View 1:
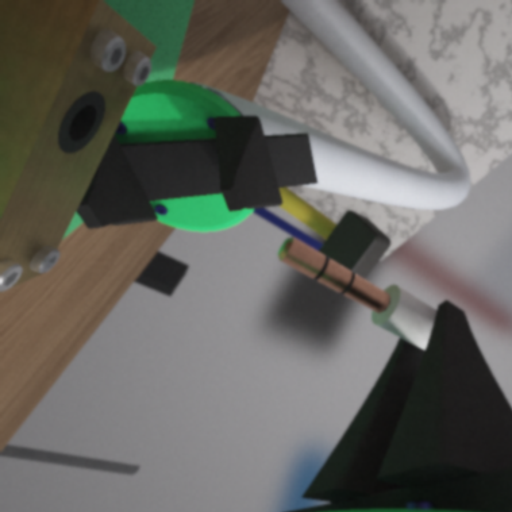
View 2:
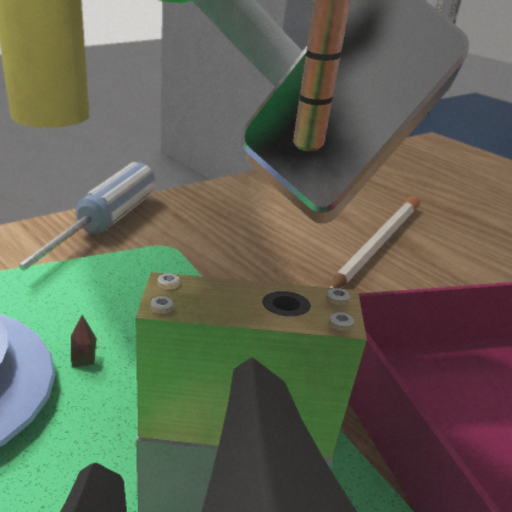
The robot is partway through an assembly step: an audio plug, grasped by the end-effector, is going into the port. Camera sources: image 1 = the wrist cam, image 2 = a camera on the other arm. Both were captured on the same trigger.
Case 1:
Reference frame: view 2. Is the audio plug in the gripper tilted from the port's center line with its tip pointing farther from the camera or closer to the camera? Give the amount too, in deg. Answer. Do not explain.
farther, 4.2°

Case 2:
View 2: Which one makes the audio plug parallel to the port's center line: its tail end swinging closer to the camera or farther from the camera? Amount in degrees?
farther, 4.2°

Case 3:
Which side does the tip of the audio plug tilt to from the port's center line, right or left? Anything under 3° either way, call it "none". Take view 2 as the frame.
none

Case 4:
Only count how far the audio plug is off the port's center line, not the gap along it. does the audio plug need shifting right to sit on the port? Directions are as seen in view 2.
yes

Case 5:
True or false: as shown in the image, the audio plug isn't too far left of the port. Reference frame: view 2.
False

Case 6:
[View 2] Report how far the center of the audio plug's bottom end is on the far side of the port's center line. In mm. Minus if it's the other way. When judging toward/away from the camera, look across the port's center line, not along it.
1.4
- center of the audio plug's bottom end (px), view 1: (282, 246)
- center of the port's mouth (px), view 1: (82, 123)
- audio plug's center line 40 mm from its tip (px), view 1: (411, 319)
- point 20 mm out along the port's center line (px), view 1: (210, 197)
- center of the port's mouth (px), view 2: (286, 303)
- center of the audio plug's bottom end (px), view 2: (307, 146)
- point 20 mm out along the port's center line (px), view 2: (300, 224)
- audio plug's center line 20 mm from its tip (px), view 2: (326, 33)
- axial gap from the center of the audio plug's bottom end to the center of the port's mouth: 35.9 mm
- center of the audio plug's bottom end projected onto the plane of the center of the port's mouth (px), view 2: (281, 300)
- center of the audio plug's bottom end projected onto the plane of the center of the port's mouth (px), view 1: (75, 128)
